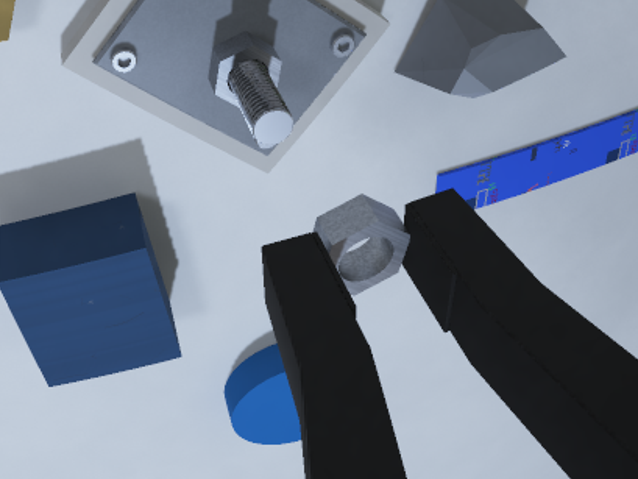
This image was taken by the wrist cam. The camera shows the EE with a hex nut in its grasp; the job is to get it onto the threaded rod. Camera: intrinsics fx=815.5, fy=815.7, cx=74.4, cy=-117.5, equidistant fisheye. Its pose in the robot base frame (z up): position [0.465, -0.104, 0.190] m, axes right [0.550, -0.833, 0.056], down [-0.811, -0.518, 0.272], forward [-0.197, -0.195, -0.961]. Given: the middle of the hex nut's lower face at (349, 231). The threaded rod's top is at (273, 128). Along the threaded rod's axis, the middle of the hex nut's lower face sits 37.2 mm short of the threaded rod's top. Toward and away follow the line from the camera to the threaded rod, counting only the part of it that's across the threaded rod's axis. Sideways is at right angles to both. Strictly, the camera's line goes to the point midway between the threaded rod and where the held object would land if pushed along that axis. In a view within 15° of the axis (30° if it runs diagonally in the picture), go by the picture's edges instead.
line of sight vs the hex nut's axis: 47.3°
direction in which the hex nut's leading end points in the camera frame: [-0.09, -0.27, 0.96]
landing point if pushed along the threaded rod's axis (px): (294, 128)

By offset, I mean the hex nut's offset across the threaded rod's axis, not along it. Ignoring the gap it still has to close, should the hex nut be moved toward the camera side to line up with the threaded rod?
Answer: Yes

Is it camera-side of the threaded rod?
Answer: No.

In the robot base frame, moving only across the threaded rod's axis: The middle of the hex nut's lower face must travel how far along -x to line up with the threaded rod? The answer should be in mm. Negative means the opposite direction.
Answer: 2.4

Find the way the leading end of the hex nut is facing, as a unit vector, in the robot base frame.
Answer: [-0.02, 0.03, -1.00]

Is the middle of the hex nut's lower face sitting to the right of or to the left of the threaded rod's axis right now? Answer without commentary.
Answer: right

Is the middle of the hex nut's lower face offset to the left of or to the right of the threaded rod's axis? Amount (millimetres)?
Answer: right, 4.2 mm

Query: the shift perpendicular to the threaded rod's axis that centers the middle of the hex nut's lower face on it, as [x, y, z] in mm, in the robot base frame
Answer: [-2.4, 4.6, 0.0]
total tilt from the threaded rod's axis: 2.0°
